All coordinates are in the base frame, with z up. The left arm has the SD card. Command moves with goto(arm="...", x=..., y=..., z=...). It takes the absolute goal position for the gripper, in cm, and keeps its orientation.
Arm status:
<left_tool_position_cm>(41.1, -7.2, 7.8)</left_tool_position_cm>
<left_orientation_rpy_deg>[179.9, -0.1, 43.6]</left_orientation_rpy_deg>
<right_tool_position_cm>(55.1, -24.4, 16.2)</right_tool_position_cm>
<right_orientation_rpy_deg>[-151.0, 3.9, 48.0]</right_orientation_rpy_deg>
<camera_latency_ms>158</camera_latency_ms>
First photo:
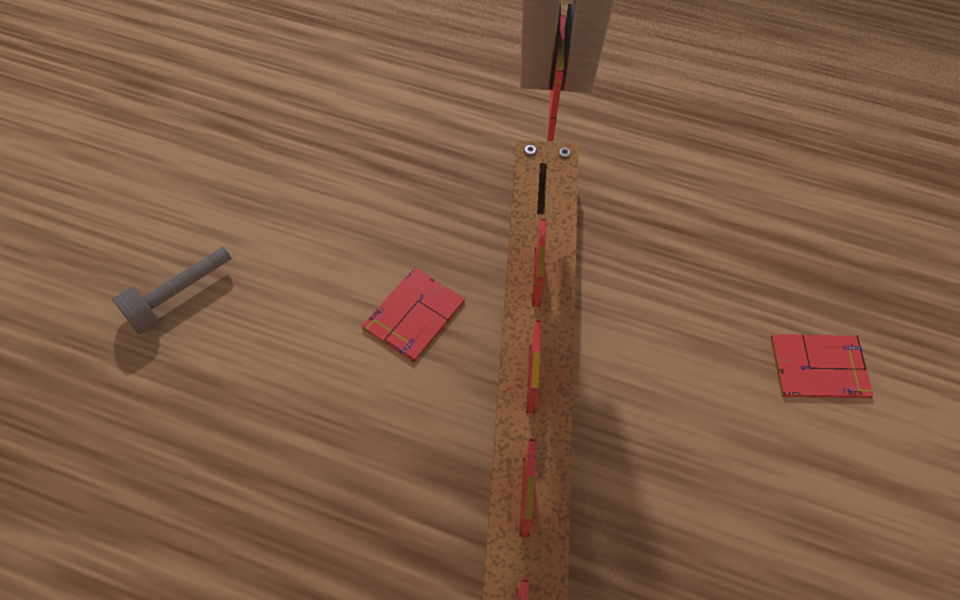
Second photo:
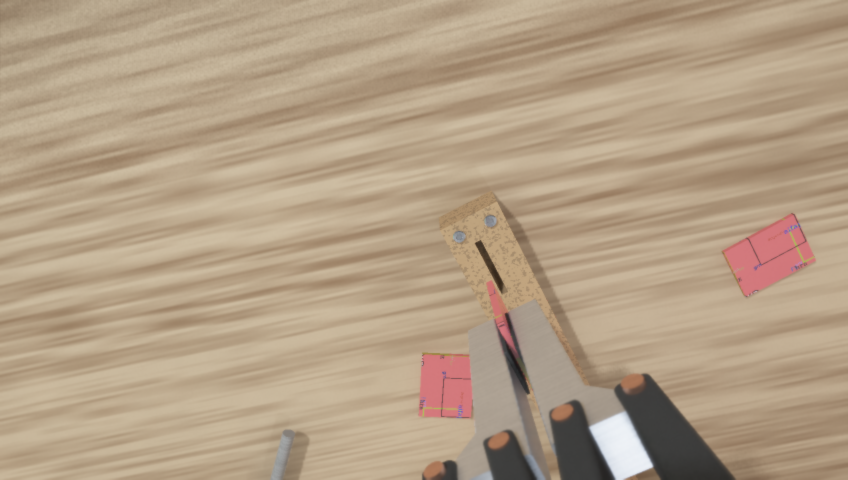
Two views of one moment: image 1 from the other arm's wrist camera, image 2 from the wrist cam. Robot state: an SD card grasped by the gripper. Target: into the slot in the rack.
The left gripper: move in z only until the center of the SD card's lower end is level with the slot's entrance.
goto(arm="left", x=41.1, y=-7.2, z=3.7)
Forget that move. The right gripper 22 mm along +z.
goto(arm="right", x=55.1, y=-24.4, z=18.4)
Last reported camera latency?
158 ms
